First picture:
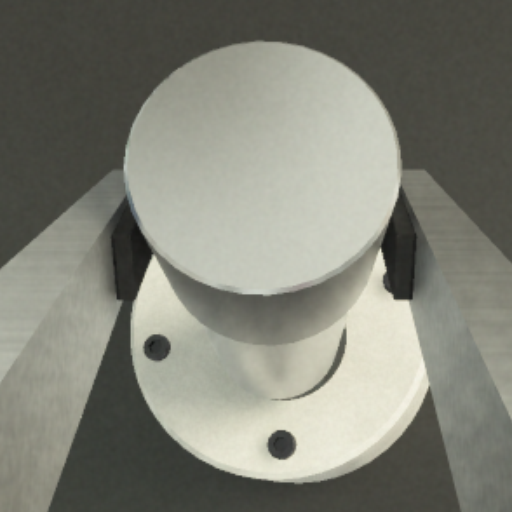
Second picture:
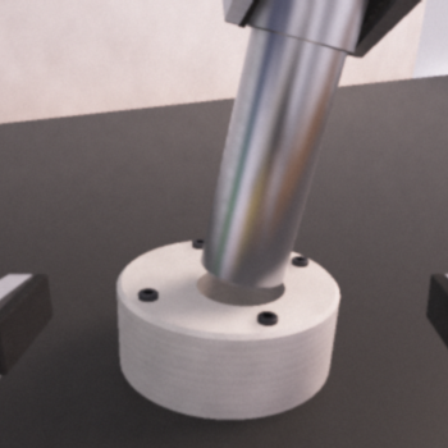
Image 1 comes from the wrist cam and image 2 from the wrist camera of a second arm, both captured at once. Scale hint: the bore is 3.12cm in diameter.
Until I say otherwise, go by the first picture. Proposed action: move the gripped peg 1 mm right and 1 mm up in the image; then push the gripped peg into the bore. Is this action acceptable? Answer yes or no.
No. Swing the gripped peg's top 11° left, pivoting on its bottom. Then make that move, and push it straight in.
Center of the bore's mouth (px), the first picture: (284, 337)
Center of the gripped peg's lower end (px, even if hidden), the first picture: (277, 338)
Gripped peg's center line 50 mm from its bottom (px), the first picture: (272, 284)
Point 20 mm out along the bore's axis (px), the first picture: (267, 319)
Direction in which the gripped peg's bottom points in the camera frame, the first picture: [0.00, 0.35, 0.94]
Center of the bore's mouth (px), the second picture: (241, 285)
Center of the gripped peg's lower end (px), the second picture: (241, 274)
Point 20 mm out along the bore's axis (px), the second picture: (244, 231)
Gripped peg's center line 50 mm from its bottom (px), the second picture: (277, 127)
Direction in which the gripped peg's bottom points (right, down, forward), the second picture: [-0.24, 0.89, 0.39]
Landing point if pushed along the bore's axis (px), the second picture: (240, 287)
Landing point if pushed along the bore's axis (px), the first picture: (281, 342)
